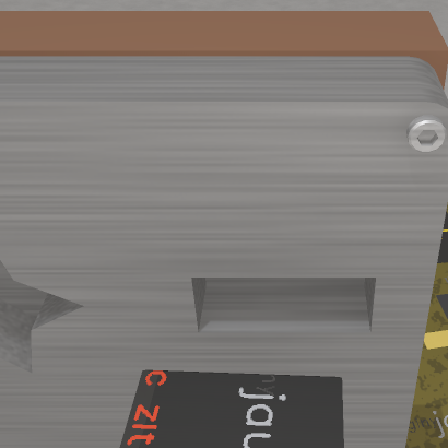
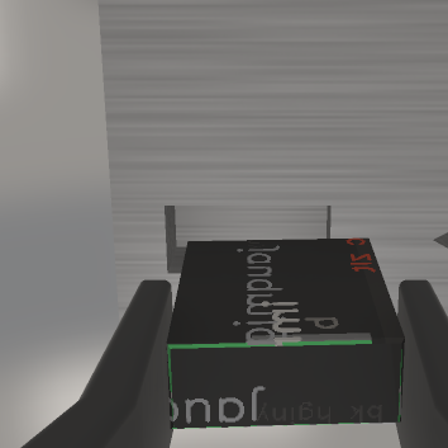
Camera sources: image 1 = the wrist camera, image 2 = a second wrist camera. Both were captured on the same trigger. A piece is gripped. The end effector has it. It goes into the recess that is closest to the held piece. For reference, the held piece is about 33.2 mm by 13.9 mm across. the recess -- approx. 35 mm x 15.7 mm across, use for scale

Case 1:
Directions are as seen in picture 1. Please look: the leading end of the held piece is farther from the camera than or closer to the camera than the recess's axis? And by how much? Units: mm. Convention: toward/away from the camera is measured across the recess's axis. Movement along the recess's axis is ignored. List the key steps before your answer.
Picture 1: leading end at (243, 397), recess at (284, 306)
Picture 2: leading end at (278, 272), recess at (248, 240)
Let g be the gap along the axis, d the offset away from picture 1's camera, and s the offset to the right in picture 1
s ≈ -6.6 mm
In picture 1 it looks 15.3 mm out along the axis: 0.74 g + 0.67 d + 0.02 s = 15.3
In picture 2 it looks 5.3 mm out along the axis: 0.43 g - 0.9 d + 0.06 s = 5.3
Solving: g = 18.6 mm, d = 2.5 mm
Final answer: 2.5 mm farther
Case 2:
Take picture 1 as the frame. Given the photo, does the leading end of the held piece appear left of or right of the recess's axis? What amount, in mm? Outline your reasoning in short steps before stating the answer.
Leading end at (243, 397), recess at (284, 306)
Gap along the axis ≈ 18.6 mm
Pushed straight in, it lands at (250, 313)
Its miss has a component of 33.2 px left
Scale that way ≈ 5.07 px/mm
Offset = 33.2 / 5.07 = 6.5 mm
Final answer: 6.5 mm left
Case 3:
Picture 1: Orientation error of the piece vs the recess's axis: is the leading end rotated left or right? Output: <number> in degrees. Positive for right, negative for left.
2
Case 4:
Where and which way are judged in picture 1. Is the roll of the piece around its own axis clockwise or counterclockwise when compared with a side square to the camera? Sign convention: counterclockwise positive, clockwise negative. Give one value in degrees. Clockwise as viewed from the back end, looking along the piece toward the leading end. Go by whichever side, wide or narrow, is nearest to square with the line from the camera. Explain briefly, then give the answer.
Across its leading end, its midline runs from (151, 393) to (337, 400)
Square to the camera, that would run from (151, 386) to (336, 407)
So it's rolled about 7° counterclockwise
Final answer: 7
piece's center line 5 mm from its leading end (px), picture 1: (240, 423)
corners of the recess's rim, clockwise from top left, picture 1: (191, 277), (376, 277), (370, 332), (198, 332)
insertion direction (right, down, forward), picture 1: [0.00, -0.54, 0.84]
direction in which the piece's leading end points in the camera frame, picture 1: [0.04, -0.54, 0.84]
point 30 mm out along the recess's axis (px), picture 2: (239, 315)
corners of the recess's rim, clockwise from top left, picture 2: (164, 205), (330, 205), (329, 273), (167, 273)
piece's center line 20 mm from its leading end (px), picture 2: (282, 332)
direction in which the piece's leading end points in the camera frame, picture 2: [-0.04, -0.25, 0.97]
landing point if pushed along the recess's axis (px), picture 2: (279, 230)
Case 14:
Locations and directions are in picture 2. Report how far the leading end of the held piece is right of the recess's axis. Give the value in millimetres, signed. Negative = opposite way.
6.5
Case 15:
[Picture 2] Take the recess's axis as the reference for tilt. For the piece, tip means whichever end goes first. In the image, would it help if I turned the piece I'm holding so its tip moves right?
Yes
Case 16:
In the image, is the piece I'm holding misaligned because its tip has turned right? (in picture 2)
No
